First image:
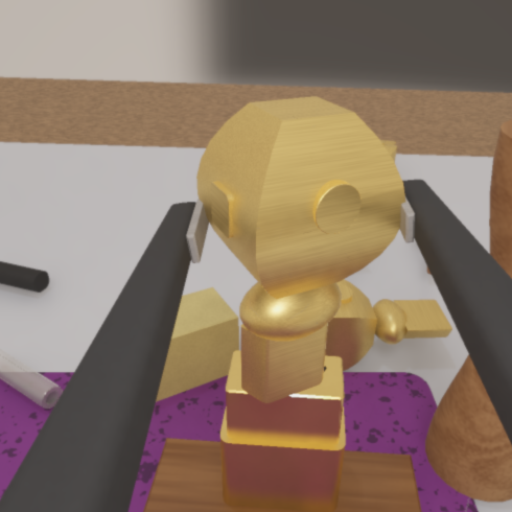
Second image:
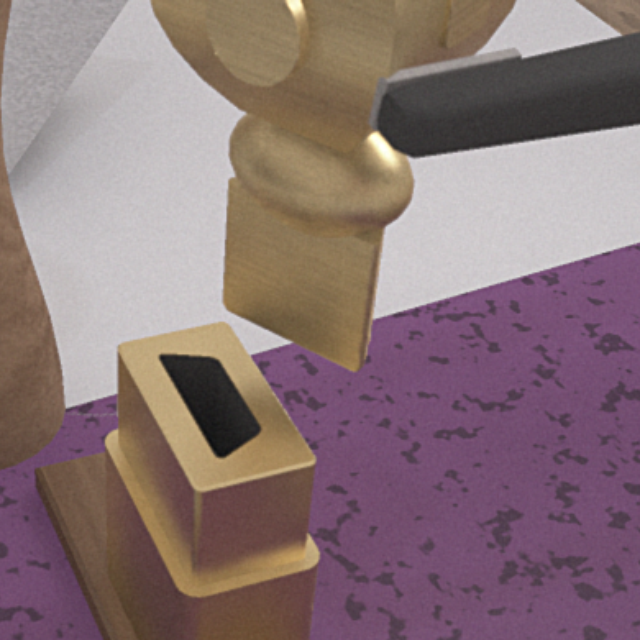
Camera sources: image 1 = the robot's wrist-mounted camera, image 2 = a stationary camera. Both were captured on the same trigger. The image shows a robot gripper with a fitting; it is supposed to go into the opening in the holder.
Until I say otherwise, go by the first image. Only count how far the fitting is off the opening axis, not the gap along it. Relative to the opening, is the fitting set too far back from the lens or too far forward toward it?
Too far forward toward the lens, 13.8 mm.
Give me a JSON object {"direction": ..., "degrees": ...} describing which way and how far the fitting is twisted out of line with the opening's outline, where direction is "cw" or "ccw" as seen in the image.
{"direction": "ccw", "degrees": 31.3}
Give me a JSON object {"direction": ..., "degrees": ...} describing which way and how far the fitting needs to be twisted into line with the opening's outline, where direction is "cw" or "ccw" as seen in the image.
{"direction": "cw", "degrees": 31.3}
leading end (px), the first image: (287, 384)
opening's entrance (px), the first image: (286, 372)
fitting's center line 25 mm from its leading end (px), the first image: (291, 306)
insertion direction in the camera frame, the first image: [-0.03, 0.87, 0.49]
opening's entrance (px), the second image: (212, 399)
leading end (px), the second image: (303, 327)
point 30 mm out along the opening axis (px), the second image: (221, 218)
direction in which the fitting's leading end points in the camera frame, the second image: [-0.03, 0.72, 0.69]
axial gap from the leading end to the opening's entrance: 8.5 mm
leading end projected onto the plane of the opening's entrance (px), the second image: (299, 375)
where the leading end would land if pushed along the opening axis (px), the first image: (286, 407)
